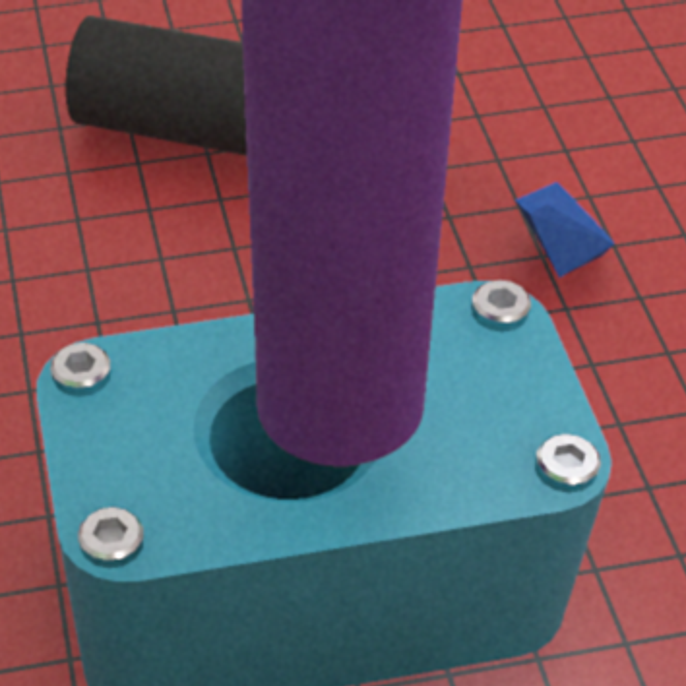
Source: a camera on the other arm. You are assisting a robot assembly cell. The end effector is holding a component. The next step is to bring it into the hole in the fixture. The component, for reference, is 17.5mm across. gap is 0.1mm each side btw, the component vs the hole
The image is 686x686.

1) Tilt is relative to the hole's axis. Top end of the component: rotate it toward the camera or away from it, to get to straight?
Toward

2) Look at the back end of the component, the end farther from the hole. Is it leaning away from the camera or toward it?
Away

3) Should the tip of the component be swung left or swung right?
It should be swung left.

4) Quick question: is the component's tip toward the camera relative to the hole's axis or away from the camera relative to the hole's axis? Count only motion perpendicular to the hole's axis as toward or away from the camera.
Toward

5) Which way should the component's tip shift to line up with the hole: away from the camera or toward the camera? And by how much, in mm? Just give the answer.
Away, 3.6 mm

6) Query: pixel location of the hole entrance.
(288, 427)

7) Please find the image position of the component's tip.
(340, 402)

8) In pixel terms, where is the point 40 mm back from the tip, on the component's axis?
(349, 70)

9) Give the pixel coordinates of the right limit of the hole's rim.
(368, 431)

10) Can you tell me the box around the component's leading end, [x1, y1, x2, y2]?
[257, 344, 423, 465]

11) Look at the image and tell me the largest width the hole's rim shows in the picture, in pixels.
159 px

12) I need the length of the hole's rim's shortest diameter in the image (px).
121 px

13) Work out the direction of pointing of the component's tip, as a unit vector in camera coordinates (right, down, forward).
[0.05, 0.60, 0.80]

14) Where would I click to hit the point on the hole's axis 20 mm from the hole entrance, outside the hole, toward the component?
(292, 297)

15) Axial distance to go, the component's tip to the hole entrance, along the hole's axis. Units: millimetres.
8.6 mm

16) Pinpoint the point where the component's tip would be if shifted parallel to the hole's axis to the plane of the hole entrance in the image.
(336, 454)
